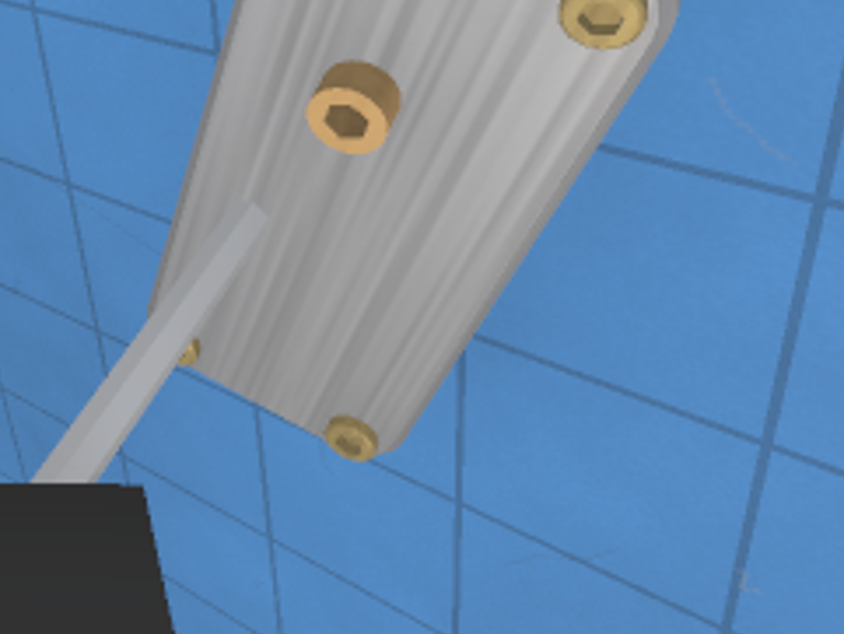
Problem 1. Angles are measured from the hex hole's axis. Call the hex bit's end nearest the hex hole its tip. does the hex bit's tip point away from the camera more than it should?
no
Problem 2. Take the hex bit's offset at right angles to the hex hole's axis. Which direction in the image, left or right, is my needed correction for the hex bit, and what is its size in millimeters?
Right, 3.3 mm
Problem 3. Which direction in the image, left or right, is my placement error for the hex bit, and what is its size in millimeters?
Left, 3.3 mm
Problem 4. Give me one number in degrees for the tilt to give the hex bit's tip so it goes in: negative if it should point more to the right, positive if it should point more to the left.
+4.1°
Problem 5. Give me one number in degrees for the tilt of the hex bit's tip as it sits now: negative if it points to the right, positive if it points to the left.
-4.1°
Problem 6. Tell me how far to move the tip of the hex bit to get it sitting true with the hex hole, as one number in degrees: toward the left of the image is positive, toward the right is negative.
4.1°
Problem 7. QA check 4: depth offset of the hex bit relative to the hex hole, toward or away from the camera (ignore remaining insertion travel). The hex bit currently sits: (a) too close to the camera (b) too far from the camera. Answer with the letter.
b
